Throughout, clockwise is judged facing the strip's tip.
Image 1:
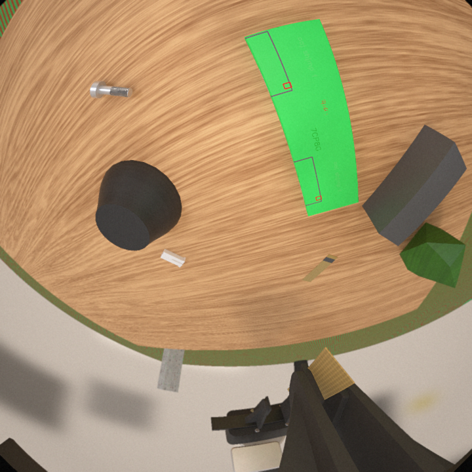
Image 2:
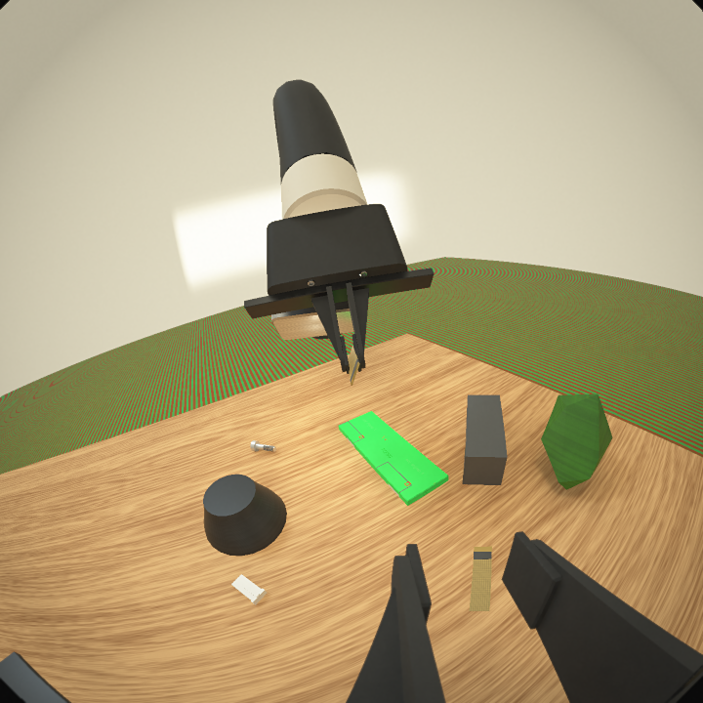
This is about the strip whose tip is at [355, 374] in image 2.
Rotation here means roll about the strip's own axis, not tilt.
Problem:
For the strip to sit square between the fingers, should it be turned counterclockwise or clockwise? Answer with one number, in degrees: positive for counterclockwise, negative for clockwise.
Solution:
28
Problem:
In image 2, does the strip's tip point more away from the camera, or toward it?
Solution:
toward
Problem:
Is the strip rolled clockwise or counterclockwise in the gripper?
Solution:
clockwise
